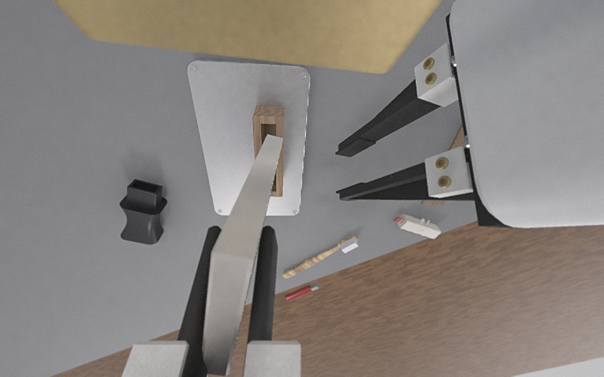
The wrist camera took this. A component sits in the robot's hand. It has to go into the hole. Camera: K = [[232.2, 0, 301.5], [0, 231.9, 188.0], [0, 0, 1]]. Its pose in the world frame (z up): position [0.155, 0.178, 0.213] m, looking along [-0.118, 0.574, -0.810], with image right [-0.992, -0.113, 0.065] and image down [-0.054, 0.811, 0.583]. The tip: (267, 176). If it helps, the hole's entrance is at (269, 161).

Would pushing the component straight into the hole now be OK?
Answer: Not yet. Tilt the component's rear end 4.8° to the right and 6.3° further from the camera, pivoting on its tip. Roll it 11.1° anticlockwise, as seen from its rear end. Shift the component 2.7 mm further from the camera. Then push it straight in.
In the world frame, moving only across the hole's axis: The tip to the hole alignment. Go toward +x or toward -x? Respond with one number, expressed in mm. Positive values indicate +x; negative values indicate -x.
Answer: -0.3
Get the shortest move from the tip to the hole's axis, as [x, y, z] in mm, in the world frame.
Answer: [-0.3, 2.7, 0.0]
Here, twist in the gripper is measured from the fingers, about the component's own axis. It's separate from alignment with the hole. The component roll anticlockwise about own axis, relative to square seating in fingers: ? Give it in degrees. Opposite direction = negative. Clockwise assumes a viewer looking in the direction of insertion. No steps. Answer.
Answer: -14.6
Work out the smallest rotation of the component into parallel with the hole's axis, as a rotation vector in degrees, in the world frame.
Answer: [-7, -4, 0]
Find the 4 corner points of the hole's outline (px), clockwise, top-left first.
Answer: (260, 123), (276, 124), (276, 191), (263, 191)
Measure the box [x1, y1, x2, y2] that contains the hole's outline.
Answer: [260, 123, 276, 191]
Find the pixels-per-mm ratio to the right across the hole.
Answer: 1.2
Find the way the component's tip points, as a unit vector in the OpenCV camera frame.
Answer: [0.00, -0.48, 0.88]
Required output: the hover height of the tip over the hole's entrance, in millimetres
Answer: 27.8
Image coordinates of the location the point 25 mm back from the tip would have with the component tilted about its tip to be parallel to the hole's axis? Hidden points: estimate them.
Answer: (264, 198)
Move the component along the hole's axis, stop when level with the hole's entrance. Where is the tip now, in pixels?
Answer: (269, 158)
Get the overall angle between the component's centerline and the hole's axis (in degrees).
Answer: 7.9
